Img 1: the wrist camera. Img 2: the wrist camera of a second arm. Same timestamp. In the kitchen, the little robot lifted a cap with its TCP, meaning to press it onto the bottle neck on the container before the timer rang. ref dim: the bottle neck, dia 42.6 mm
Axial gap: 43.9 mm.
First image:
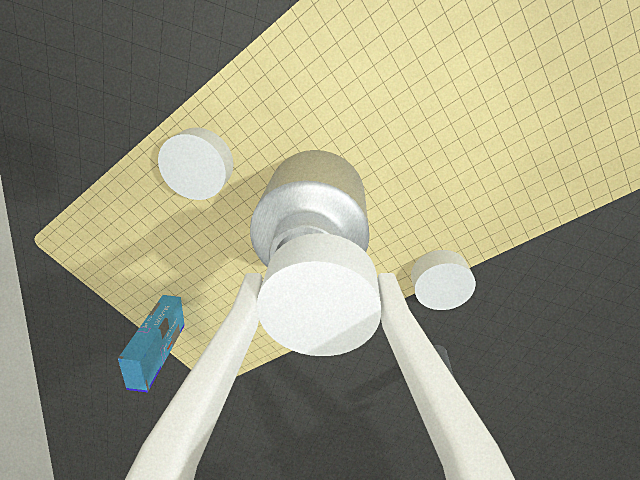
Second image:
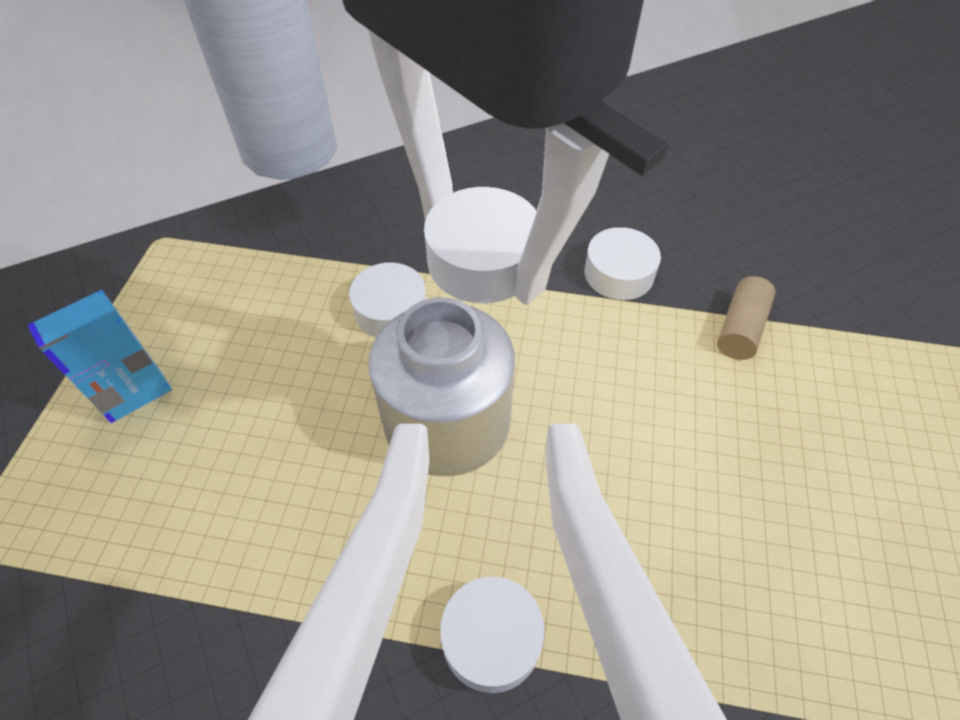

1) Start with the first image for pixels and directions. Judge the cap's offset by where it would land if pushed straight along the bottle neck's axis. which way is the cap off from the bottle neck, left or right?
right
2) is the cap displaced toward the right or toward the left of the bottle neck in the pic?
toward the right
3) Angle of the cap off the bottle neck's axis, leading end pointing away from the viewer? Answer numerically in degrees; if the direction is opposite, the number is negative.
0
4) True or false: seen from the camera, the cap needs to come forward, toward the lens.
False
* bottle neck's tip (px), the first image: (305, 258)
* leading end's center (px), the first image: (321, 280)
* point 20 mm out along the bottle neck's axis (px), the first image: (301, 279)
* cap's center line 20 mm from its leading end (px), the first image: (318, 312)
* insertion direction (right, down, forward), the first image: [0.06, -0.51, 0.86]
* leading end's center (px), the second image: (483, 261)
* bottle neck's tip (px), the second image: (439, 329)
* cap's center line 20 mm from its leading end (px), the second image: (483, 227)
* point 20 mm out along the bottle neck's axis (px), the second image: (437, 303)
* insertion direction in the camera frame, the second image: [-0.01, 0.57, 0.82]
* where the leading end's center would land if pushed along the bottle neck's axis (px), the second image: (482, 323)
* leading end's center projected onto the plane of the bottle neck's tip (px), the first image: (326, 232)
